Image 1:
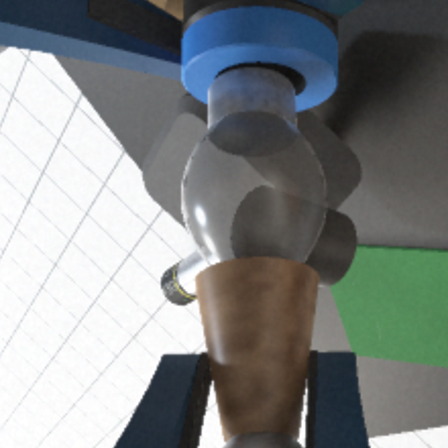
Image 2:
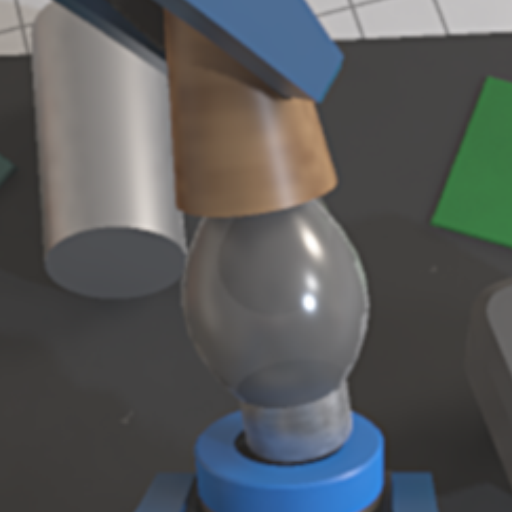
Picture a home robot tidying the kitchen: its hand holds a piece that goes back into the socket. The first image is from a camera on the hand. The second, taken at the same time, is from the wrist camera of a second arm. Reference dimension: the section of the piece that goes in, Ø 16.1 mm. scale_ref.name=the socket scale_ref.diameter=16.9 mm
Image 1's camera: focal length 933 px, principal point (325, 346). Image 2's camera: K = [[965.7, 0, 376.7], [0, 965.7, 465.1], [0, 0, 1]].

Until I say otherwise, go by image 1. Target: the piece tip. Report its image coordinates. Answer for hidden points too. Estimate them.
(251, 91)
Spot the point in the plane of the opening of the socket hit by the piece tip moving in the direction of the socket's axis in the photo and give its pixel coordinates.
(251, 85)
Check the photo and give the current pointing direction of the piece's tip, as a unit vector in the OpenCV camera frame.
[-0.05, -0.95, 0.29]
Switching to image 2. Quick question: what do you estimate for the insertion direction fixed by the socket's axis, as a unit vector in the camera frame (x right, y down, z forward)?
[0.00, 0.88, 0.47]
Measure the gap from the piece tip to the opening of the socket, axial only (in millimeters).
1 mm
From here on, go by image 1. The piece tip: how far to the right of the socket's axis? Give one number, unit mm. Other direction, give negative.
-2
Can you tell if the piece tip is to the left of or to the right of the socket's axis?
left
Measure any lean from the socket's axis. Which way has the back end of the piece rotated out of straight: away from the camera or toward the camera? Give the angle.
Toward the camera, 7°
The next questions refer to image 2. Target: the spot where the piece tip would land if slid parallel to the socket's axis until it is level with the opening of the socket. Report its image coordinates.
(300, 442)
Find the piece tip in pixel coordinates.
(300, 435)
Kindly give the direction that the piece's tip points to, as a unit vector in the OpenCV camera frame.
[0.12, 0.85, 0.51]
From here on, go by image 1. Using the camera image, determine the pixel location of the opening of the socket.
(260, 83)
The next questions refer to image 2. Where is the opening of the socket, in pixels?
(289, 440)
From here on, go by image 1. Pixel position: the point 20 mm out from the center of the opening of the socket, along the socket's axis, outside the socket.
(259, 187)
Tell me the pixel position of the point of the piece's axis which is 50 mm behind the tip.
(259, 351)
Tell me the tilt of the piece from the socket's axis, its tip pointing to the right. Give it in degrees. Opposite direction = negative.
-2
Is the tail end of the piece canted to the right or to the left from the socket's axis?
right
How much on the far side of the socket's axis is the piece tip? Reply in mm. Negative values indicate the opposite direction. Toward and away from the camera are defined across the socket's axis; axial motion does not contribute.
1
